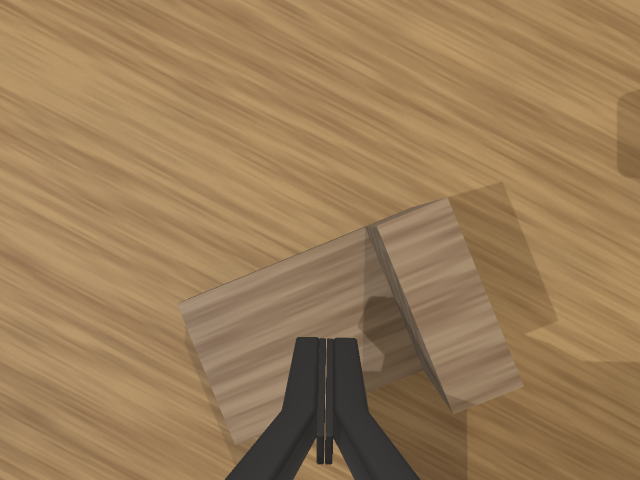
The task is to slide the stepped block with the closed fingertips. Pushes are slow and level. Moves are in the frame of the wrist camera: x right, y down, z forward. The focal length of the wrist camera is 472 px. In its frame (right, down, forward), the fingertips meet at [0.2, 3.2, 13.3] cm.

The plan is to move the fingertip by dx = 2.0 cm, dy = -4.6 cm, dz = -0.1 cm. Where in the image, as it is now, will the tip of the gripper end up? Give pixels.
[396, 189]

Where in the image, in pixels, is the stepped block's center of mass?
[366, 312]

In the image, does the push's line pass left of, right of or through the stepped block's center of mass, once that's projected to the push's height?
Left of it

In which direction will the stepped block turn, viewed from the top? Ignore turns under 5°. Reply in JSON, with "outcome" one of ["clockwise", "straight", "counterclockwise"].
{"outcome": "clockwise"}
